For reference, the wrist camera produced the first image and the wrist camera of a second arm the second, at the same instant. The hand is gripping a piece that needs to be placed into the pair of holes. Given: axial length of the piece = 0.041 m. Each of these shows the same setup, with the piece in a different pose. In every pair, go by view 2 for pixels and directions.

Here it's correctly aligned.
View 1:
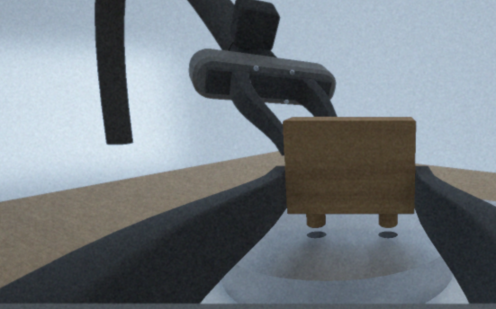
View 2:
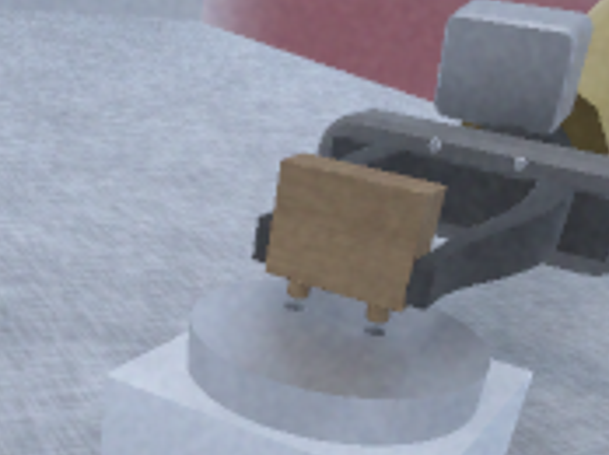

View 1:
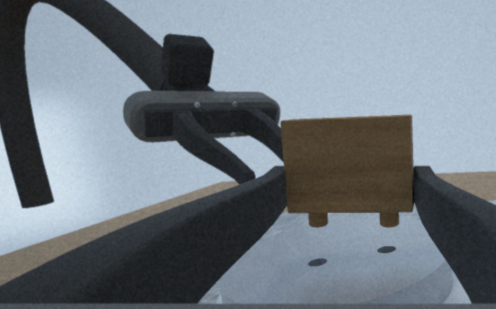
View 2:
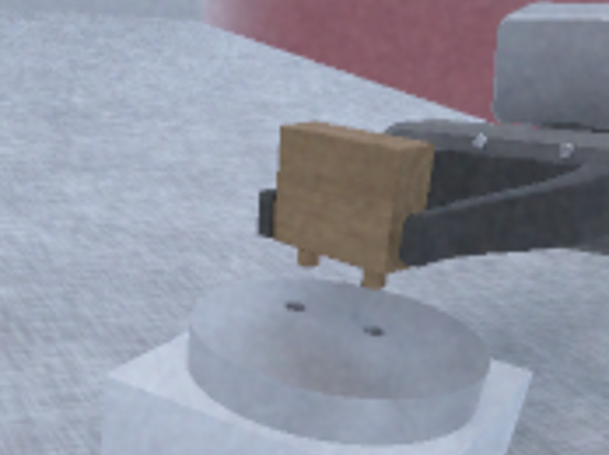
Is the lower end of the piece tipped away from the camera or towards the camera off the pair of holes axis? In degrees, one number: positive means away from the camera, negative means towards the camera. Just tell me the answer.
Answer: -1

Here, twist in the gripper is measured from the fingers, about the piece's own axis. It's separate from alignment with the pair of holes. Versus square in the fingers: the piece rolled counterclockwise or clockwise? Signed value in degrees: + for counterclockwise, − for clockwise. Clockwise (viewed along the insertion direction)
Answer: -8

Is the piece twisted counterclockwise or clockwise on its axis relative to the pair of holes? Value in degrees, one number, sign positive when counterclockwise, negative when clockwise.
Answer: -18

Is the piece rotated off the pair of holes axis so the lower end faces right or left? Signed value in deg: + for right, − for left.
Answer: 5

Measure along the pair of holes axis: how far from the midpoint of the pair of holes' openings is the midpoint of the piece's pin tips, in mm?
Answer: 13 mm

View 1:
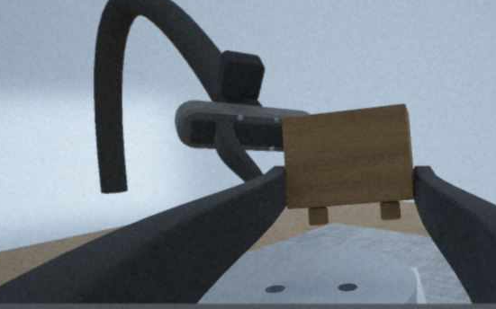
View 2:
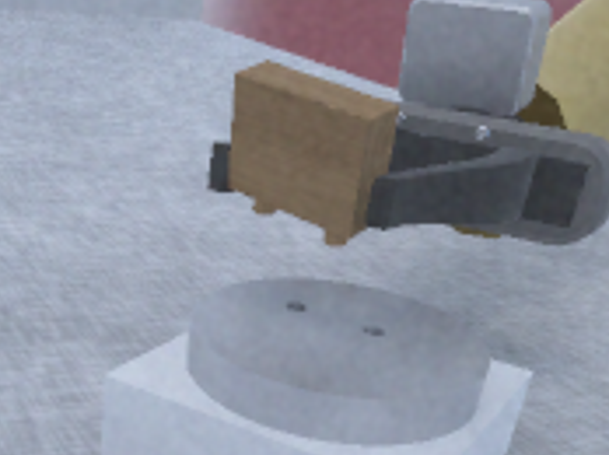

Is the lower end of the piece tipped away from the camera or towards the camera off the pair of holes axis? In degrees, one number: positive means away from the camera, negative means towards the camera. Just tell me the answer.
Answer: 12

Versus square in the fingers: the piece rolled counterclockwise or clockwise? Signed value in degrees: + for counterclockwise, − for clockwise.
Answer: -9

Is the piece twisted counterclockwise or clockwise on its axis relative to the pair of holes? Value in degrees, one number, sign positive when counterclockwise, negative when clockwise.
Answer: -9

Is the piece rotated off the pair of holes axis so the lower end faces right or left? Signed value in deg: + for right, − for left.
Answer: 2

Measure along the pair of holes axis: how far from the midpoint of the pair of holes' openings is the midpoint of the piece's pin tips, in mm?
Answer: 25 mm

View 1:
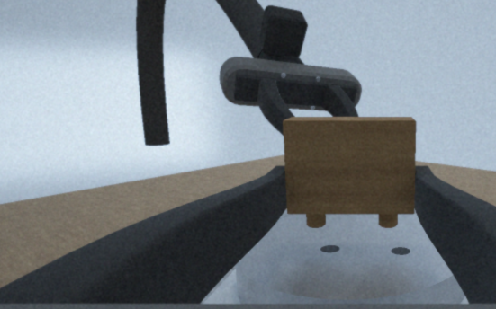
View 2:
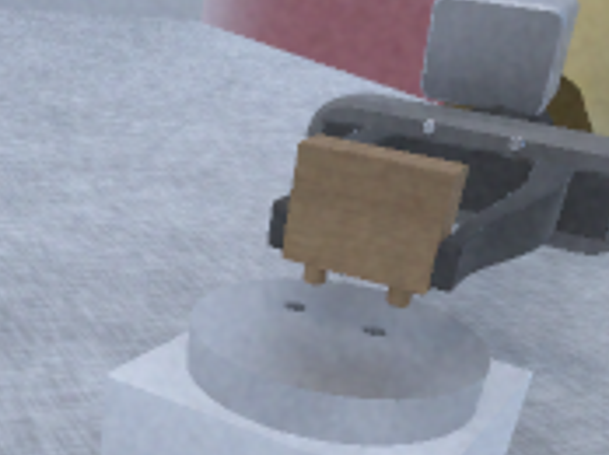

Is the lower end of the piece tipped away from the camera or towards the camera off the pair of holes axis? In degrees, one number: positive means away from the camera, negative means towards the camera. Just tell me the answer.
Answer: 0

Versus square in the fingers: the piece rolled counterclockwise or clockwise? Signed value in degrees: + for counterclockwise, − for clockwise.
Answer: 0

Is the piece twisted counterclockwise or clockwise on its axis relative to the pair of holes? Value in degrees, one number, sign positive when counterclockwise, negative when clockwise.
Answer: 4

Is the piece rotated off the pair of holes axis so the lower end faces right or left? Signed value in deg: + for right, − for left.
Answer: 0

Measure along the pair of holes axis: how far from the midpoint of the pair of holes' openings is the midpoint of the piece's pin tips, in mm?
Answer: 10 mm

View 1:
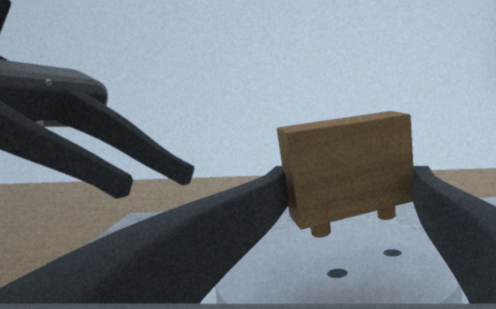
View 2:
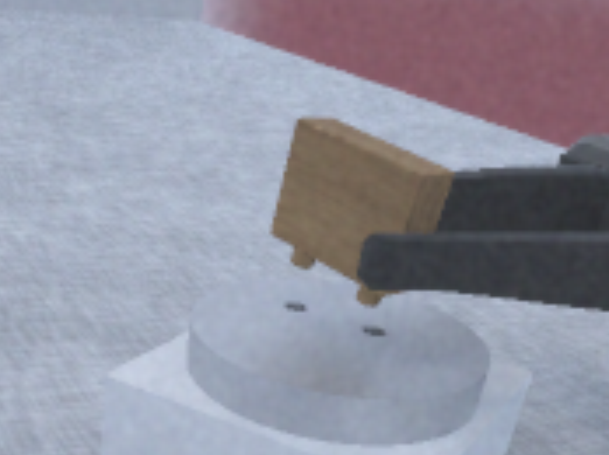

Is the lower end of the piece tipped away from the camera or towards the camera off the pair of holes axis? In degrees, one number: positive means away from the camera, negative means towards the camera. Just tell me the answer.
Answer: 2

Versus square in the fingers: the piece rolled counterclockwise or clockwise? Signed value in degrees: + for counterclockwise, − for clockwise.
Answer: 26

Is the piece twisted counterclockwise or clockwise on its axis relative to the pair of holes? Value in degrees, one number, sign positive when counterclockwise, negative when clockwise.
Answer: -16

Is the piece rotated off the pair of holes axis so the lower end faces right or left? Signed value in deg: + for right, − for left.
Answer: -5

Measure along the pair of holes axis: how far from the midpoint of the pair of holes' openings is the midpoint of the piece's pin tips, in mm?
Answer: 13 mm

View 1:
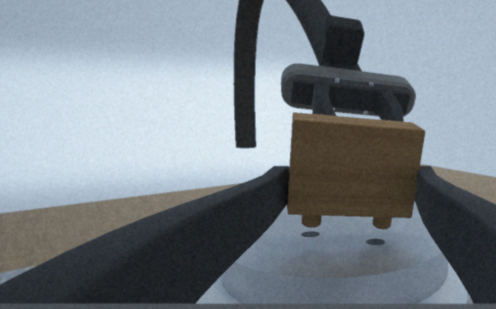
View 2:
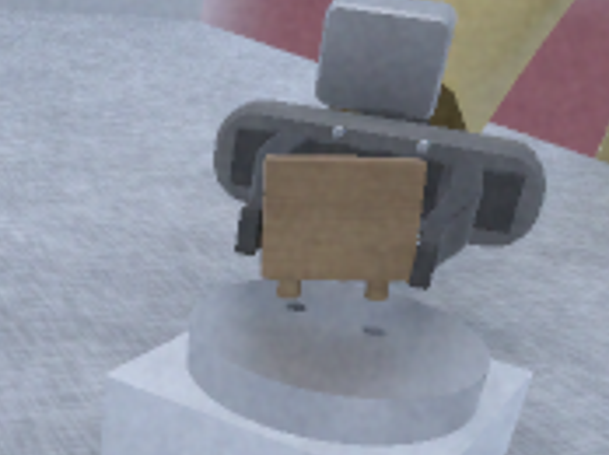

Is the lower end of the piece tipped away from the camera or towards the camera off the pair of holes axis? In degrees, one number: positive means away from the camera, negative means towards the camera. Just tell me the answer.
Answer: -7

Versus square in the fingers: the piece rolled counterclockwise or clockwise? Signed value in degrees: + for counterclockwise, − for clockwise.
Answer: 12

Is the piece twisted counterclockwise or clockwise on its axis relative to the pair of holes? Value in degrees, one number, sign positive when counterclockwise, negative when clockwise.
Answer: 30

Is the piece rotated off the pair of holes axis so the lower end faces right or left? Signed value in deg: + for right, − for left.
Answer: 6

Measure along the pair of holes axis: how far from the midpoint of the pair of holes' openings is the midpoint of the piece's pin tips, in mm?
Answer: 6 mm
